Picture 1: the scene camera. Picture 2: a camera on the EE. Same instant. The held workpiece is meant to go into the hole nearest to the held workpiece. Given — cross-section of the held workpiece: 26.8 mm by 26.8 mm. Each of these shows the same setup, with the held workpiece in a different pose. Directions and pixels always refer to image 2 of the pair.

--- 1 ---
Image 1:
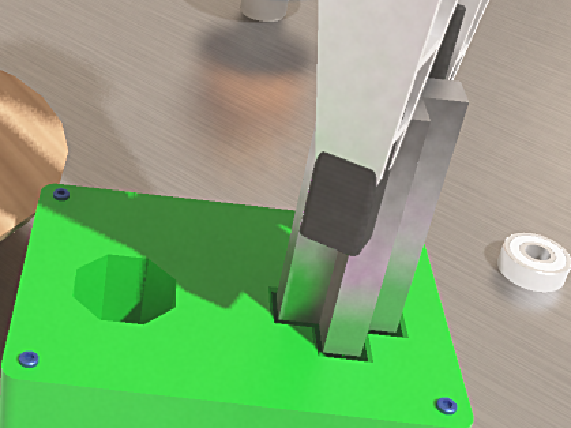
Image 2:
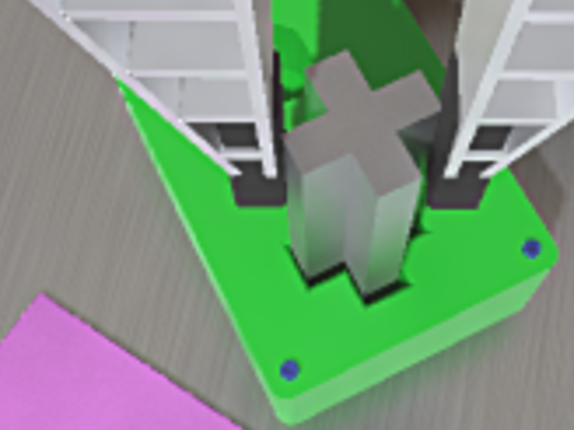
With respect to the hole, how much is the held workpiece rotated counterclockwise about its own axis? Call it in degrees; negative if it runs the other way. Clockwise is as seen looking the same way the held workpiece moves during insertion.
0
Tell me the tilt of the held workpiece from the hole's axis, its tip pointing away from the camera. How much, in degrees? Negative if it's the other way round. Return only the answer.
0
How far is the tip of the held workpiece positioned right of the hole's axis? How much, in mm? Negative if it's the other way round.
-1
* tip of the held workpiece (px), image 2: (352, 236)
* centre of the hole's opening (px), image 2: (357, 237)
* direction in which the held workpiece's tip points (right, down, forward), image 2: [0.02, 0.36, 0.93]

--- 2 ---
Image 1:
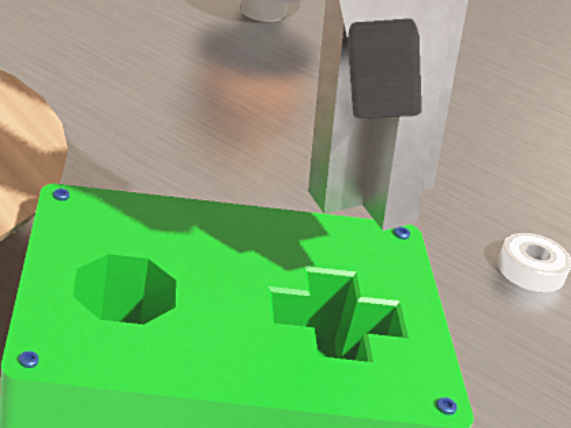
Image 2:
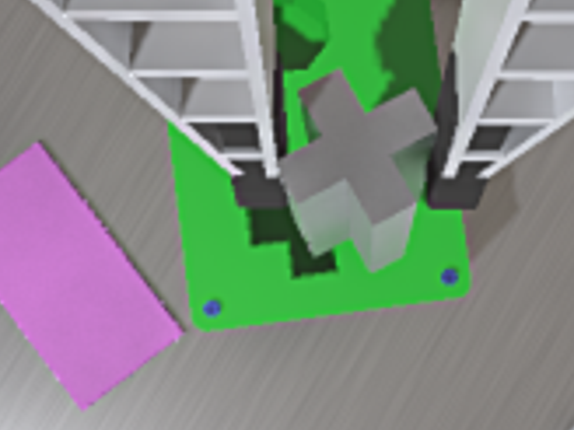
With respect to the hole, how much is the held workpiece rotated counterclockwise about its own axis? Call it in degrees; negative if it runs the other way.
20
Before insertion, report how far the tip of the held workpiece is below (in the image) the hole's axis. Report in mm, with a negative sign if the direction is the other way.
2
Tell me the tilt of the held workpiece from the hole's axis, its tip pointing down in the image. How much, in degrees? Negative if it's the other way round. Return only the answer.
7
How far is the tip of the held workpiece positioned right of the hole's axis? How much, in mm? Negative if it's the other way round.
11
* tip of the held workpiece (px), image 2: (358, 213)
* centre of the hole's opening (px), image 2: (308, 215)
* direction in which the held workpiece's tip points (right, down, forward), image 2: [0.06, 0.21, 0.98]

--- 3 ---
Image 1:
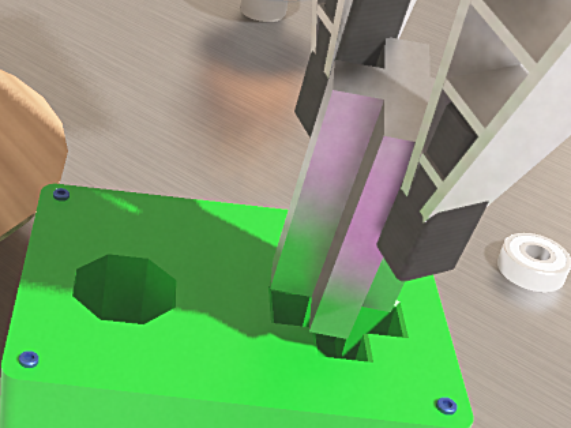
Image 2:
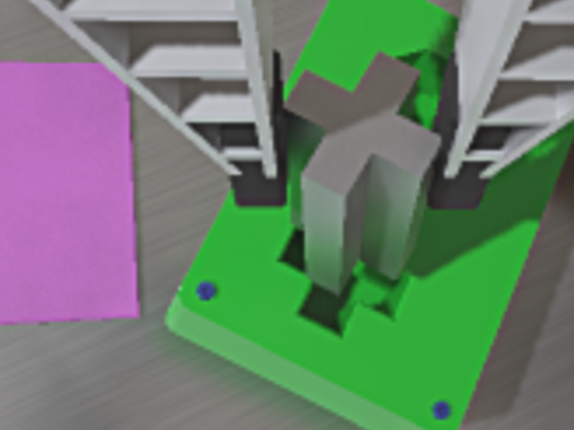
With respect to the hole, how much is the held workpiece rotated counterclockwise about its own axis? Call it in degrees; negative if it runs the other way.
-5
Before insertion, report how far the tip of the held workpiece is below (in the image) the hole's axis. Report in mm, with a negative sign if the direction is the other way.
-5
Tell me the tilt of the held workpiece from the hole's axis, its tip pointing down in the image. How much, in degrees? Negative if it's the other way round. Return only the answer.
6
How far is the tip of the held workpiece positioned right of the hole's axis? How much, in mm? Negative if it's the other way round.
-2
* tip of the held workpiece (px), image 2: (351, 236)
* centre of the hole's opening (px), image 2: (347, 267)
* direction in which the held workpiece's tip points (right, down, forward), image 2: [0.02, 0.36, 0.93]

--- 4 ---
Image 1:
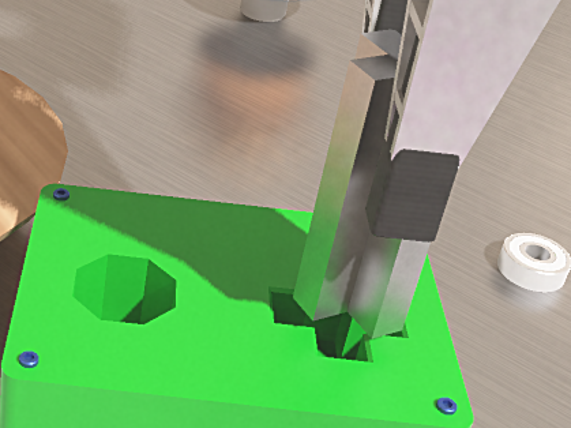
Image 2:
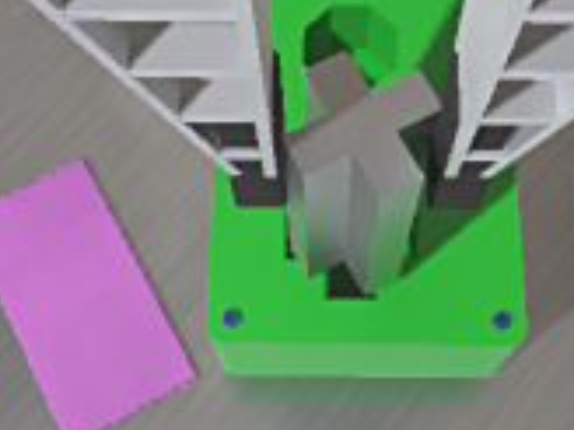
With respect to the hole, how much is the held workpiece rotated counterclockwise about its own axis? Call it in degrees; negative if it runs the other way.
29
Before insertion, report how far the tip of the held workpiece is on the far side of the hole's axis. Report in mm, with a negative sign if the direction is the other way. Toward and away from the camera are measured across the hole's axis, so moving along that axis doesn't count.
-2
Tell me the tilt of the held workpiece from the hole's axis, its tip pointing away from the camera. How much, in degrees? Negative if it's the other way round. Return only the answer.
0
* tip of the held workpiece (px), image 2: (351, 236)
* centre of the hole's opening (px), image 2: (351, 234)
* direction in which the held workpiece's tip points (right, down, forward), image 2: [0.02, 0.36, 0.93]

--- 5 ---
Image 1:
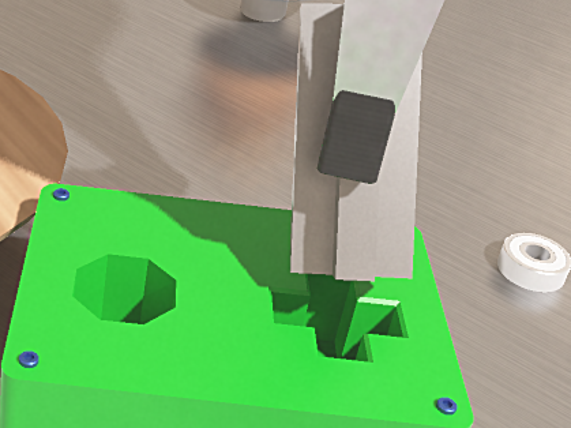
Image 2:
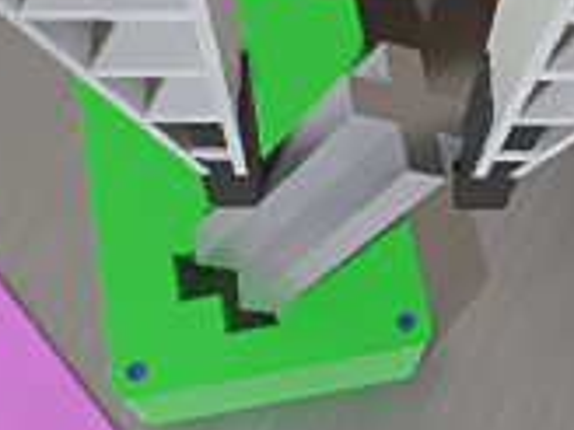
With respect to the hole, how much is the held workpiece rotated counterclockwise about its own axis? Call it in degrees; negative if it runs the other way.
-5
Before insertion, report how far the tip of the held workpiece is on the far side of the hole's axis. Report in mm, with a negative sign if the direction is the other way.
-1
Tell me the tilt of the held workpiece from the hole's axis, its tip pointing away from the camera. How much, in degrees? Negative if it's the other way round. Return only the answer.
-3
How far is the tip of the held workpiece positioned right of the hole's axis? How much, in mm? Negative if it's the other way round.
3
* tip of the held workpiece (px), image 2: (251, 254)
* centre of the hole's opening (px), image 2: (242, 264)
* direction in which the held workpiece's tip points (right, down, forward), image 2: [-0.50, 0.46, 0.73]
